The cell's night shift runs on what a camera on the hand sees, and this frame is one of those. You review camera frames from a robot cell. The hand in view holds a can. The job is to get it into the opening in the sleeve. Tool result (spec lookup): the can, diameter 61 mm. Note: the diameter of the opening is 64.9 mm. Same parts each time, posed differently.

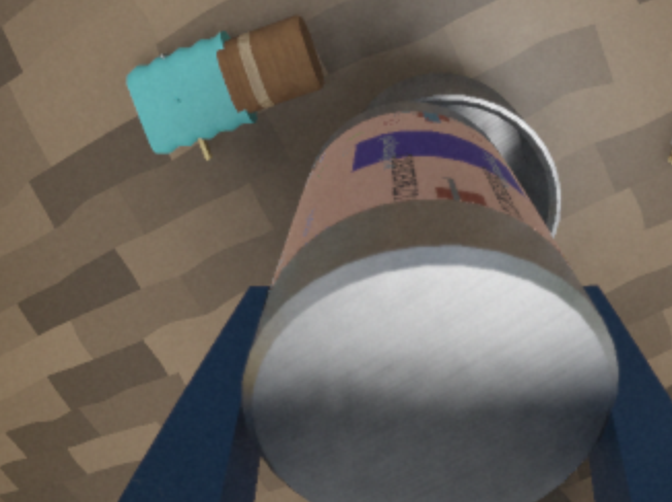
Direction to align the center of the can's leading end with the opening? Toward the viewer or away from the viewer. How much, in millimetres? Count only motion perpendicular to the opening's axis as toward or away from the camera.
away, 5.1 mm
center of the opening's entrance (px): [446, 210]
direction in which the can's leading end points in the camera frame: [-0.06, -0.36, 0.93]

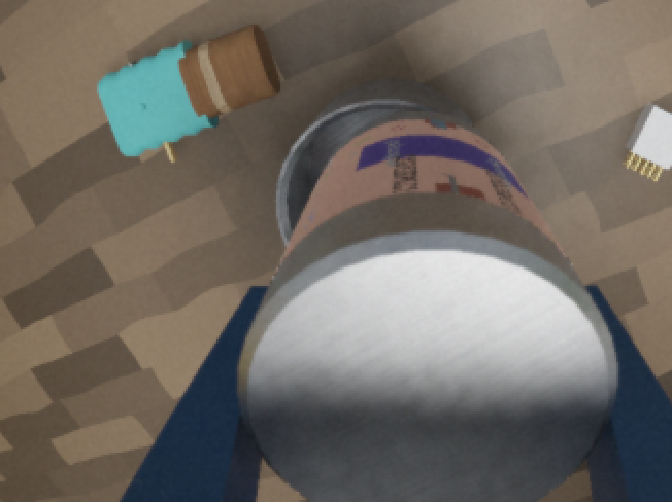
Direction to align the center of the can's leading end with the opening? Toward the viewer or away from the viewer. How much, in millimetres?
away, 4.2 mm
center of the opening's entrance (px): [386, 211]
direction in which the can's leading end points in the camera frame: [-0.02, -0.32, 0.95]

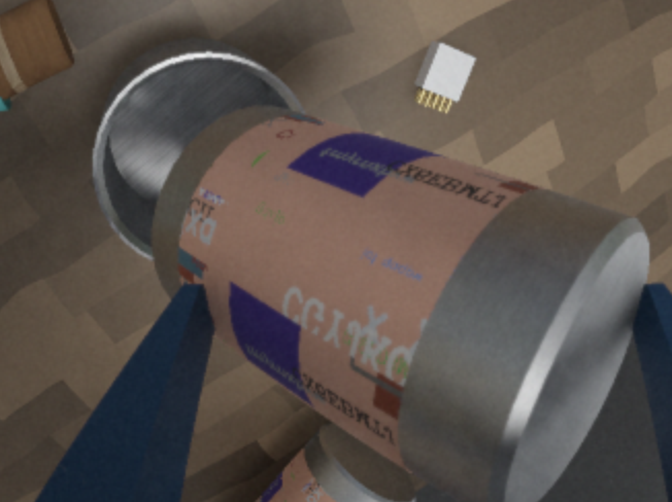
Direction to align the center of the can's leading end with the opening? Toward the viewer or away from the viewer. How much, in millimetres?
toward, 6.7 mm
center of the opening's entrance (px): [206, 168]
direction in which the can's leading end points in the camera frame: [-0.79, -0.29, 0.54]

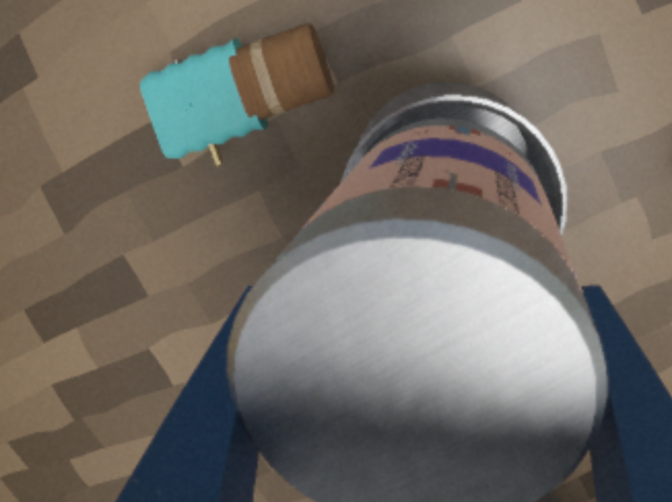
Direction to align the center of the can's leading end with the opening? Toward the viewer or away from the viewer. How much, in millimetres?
toward, 0.3 mm
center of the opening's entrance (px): [453, 211]
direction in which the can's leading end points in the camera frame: [0.10, -0.28, 0.95]

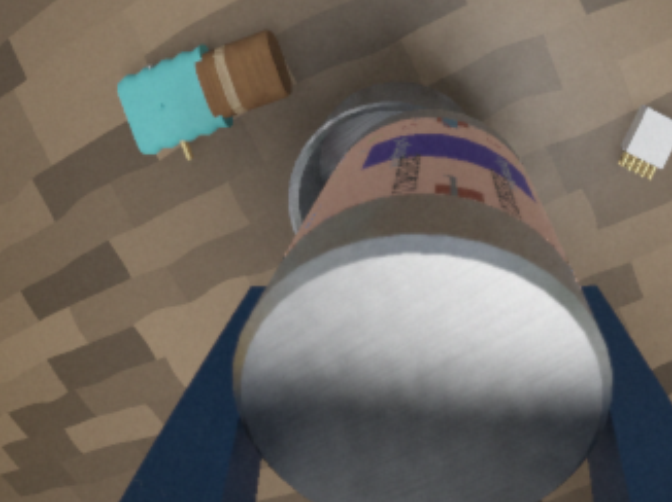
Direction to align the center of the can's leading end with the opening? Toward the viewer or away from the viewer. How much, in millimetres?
away, 7.8 mm
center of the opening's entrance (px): [392, 206]
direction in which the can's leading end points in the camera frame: [0.03, -0.33, 0.94]

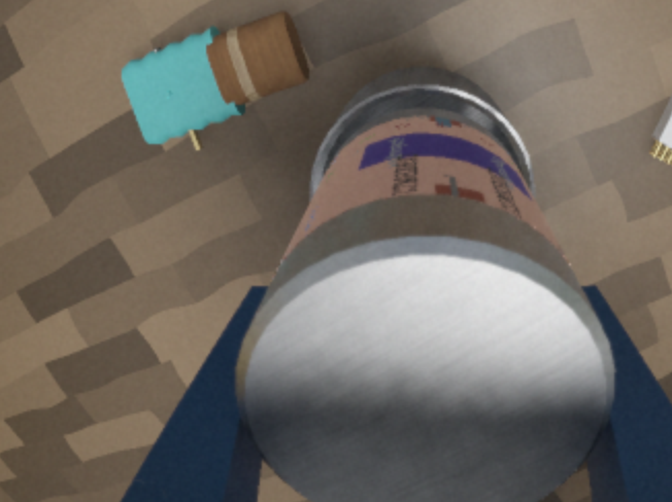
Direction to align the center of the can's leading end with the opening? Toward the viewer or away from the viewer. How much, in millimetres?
0.0 mm
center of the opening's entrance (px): [422, 197]
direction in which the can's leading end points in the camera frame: [0.00, -0.33, 0.94]

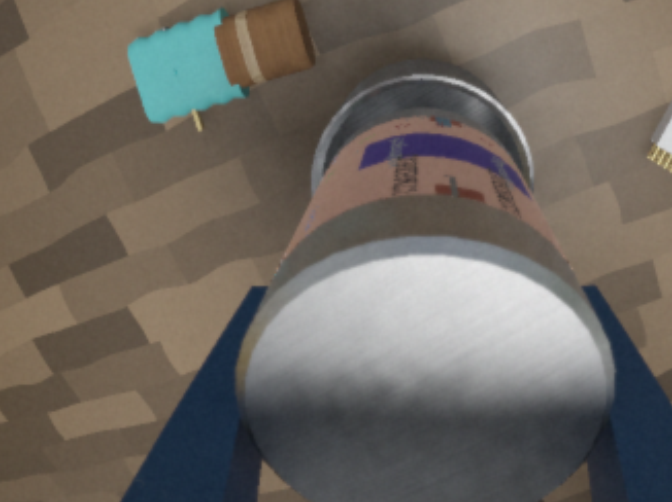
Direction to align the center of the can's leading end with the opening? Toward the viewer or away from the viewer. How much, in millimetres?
toward, 2.7 mm
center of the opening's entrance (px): [422, 186]
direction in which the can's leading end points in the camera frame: [0.00, -0.33, 0.94]

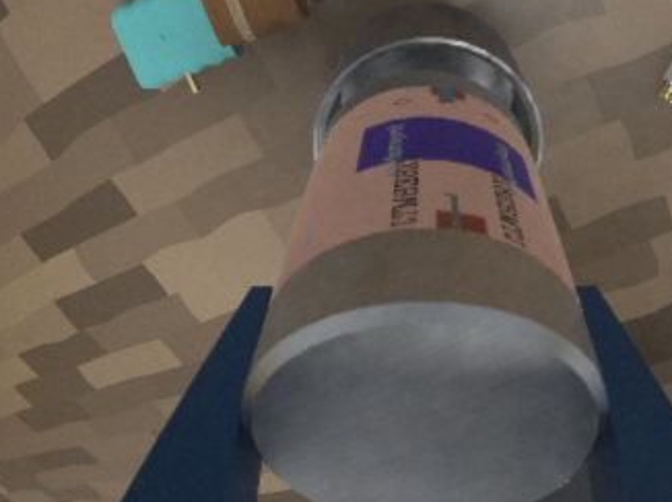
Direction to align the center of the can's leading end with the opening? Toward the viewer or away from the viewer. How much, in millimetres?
toward, 0.6 mm
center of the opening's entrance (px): [428, 149]
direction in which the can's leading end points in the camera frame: [0.01, -0.52, 0.86]
